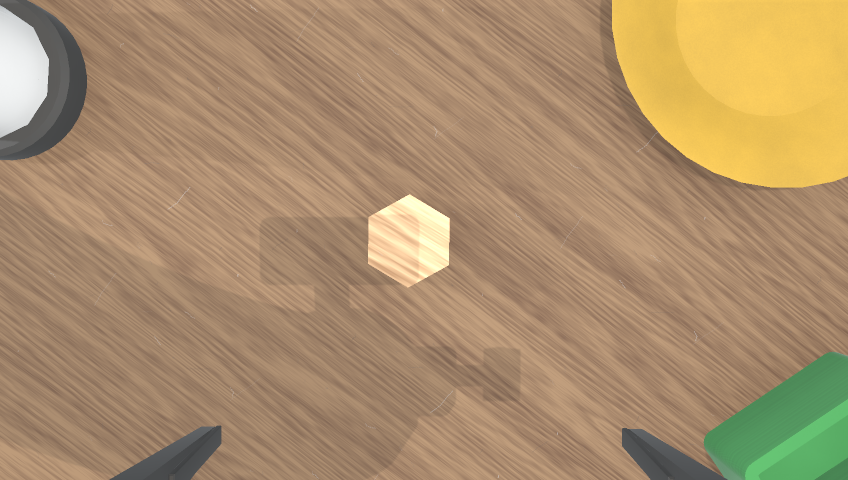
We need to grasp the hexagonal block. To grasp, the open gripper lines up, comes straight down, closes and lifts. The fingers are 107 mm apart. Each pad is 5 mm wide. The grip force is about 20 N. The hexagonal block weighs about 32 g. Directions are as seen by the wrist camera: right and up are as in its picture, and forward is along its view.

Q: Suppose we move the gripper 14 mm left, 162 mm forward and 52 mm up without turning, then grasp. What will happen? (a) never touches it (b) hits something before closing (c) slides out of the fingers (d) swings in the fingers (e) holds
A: e

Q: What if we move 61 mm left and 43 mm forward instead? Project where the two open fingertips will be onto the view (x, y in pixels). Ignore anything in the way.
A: [83, 394] and [400, 395]

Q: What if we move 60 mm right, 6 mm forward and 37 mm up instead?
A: [445, 294] and [831, 296]

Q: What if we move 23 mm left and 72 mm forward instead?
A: [224, 375] and [502, 376]

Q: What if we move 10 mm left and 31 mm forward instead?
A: [221, 403] and [557, 405]

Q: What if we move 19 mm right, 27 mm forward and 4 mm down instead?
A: [312, 419] and [655, 421]

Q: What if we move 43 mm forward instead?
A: [263, 394] and [580, 396]
